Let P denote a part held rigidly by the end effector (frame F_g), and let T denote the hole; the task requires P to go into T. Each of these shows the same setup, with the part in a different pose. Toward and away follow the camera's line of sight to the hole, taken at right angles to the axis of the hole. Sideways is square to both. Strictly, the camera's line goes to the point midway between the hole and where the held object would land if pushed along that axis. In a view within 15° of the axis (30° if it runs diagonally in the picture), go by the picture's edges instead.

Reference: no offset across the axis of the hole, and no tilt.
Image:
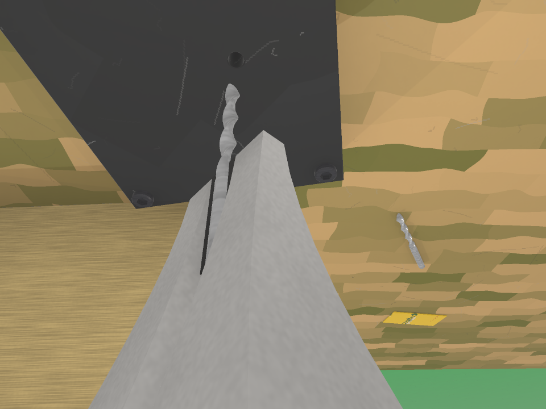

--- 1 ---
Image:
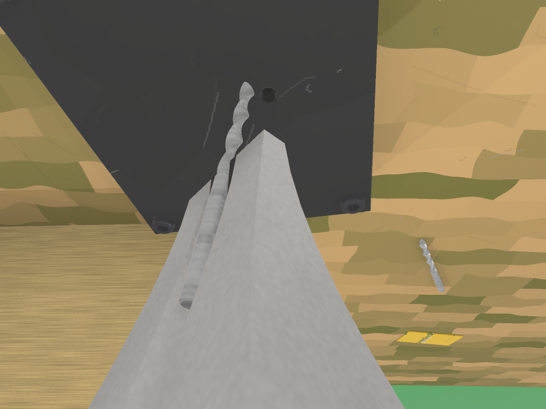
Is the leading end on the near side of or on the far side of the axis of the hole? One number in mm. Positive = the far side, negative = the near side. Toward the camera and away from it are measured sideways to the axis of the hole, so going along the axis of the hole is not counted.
-3.5

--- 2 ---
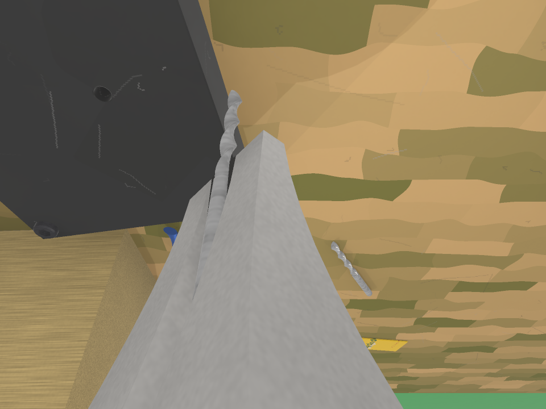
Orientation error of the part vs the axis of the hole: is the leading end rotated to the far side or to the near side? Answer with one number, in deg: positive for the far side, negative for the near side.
+1
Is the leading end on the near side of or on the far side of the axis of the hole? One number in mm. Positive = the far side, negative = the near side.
-14.7

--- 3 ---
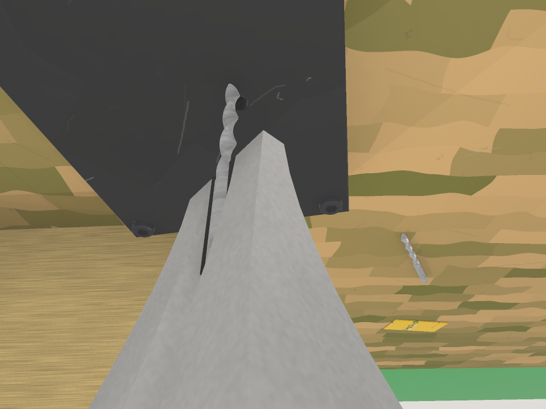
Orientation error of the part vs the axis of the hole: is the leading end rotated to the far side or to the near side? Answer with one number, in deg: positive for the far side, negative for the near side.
+2
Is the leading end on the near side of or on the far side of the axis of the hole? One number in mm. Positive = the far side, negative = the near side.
-4.1

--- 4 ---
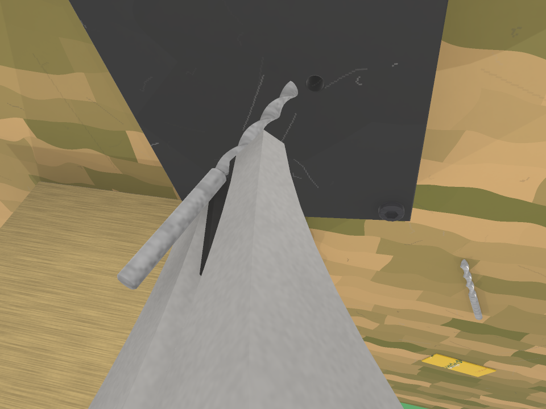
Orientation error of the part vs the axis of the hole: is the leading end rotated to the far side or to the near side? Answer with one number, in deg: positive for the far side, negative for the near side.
-4
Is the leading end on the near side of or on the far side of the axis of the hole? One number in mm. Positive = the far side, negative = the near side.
-0.7

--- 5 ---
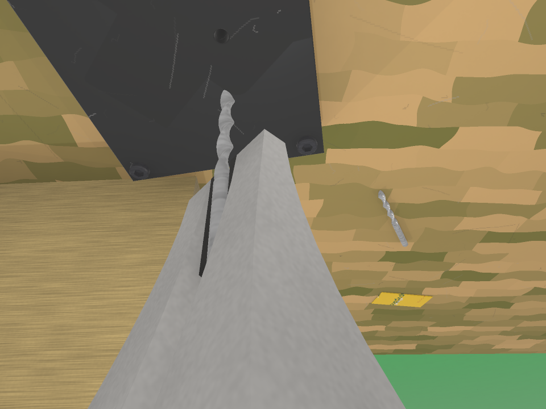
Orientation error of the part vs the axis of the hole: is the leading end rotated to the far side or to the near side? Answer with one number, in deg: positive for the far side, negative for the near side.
+3
